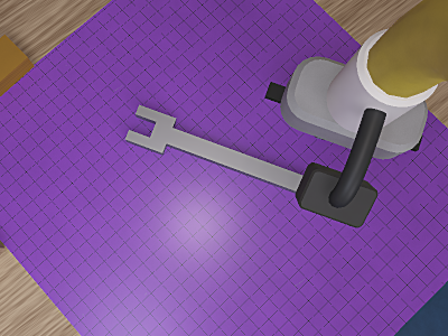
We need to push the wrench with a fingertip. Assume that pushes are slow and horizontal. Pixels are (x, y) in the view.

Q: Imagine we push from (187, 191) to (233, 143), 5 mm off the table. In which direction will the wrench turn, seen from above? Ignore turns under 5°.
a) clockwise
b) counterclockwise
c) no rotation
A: c
